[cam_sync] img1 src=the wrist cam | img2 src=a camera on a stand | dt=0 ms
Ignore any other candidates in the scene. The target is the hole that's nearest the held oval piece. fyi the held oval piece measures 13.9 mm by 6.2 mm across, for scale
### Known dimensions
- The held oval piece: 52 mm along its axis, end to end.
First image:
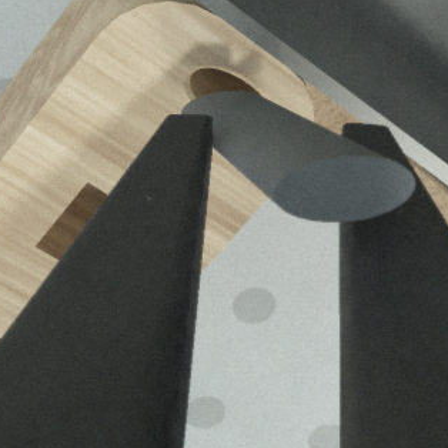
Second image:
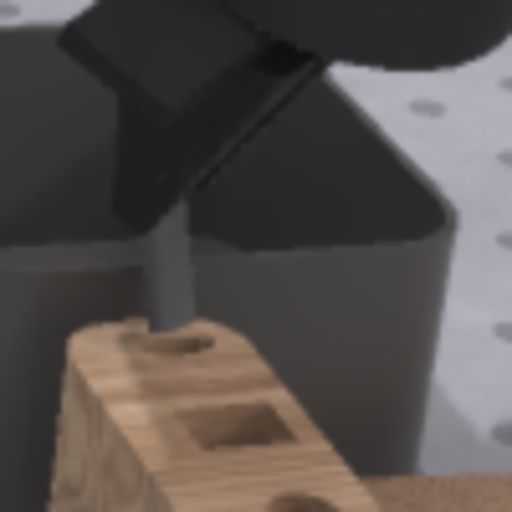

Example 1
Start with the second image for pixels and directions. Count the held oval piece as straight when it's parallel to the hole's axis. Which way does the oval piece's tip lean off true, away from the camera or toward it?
Toward
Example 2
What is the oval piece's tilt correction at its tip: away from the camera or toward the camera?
The tip needs 16° away from the camera.
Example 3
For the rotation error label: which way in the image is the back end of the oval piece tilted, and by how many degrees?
Left, 12°
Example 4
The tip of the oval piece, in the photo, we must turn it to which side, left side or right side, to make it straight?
left
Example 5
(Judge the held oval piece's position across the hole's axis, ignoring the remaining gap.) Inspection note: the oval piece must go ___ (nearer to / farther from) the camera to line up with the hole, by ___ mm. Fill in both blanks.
Farther from, 0.7 mm
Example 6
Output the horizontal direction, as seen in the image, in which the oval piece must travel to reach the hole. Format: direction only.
right
